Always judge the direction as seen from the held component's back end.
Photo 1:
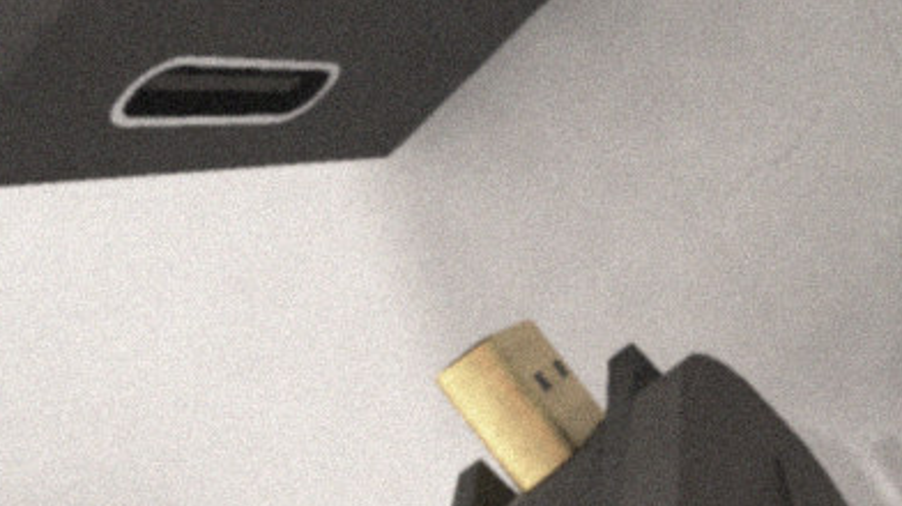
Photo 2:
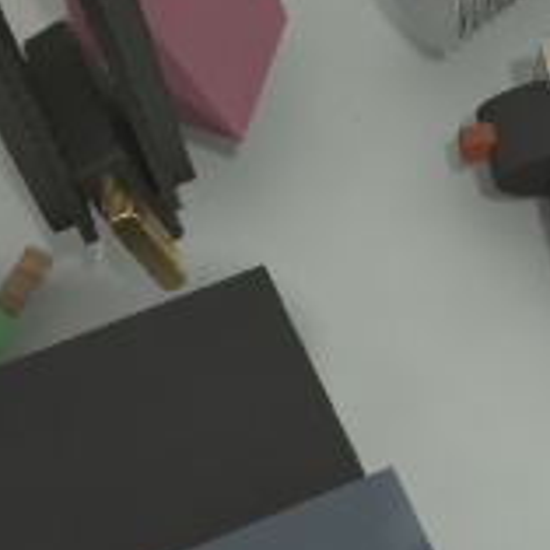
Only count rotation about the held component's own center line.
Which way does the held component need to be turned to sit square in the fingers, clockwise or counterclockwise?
counterclockwise
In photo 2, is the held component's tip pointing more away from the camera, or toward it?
toward
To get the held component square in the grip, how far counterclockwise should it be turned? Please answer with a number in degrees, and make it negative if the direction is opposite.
11
